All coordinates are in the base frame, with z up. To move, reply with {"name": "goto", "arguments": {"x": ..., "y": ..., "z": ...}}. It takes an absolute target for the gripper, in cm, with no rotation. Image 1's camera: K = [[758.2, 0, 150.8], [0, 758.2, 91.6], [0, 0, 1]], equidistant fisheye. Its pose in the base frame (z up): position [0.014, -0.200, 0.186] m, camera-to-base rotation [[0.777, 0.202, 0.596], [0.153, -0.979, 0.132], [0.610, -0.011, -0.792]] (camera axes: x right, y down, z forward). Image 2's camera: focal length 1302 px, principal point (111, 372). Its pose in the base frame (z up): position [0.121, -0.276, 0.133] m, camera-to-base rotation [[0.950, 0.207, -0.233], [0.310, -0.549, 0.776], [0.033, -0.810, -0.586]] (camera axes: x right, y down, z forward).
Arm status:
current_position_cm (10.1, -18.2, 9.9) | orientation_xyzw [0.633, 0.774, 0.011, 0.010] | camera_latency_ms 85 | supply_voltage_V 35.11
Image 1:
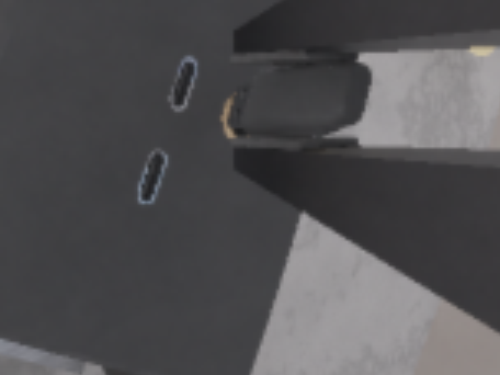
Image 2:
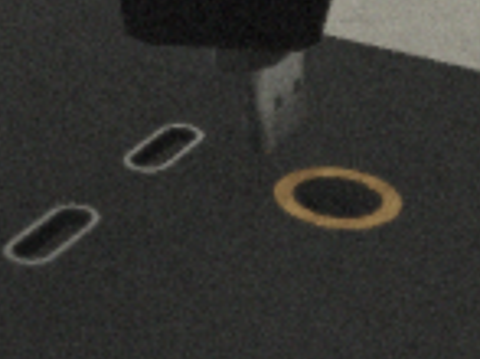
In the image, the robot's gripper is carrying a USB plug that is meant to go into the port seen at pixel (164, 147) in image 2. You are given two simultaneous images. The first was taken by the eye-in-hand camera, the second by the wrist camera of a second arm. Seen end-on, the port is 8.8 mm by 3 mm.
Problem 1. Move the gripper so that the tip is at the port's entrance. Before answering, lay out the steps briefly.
Now at (10.1, -18.2, 9.9)
Move by (-1.0, 0.2, -0.4)
x: 10.1 - 1.0 = 9.1
y: -18.2 + 0.2 = -18.0
z: 9.9 - 0.4 = 9.5
So: {"name": "goto", "arguments": {"x": 9.1, "y": -18.0, "z": 9.5}}
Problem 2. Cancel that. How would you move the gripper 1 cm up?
{"name": "goto", "arguments": {"x": 10.1, "y": -18.2, "z": 10.9}}
